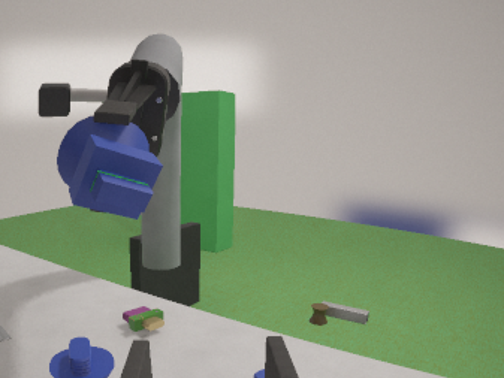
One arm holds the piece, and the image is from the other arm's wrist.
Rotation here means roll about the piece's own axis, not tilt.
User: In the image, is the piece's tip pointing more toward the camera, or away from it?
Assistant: toward
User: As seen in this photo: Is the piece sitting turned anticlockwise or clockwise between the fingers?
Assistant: clockwise
